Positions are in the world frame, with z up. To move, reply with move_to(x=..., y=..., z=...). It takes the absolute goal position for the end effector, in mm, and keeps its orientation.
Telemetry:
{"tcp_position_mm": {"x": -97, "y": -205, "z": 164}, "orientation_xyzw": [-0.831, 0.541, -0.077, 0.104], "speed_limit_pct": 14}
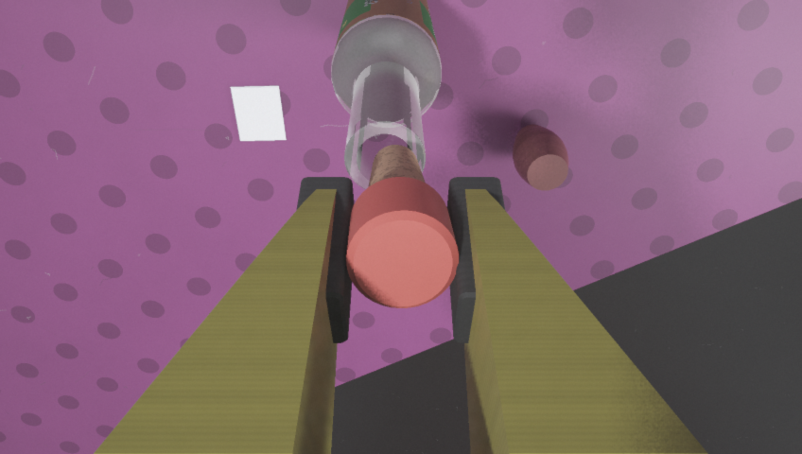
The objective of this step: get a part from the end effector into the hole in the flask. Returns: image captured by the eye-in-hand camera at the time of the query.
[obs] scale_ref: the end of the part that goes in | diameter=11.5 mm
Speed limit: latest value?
14%

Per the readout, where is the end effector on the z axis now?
164

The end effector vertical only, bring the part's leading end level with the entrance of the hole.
move_to(x=-97, y=-205, z=159)
